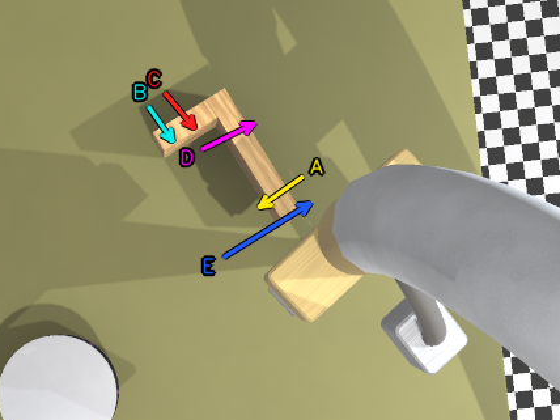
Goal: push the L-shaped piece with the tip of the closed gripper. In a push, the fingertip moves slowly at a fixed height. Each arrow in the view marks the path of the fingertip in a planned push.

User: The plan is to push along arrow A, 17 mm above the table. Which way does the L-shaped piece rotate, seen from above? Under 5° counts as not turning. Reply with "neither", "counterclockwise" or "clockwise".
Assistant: clockwise
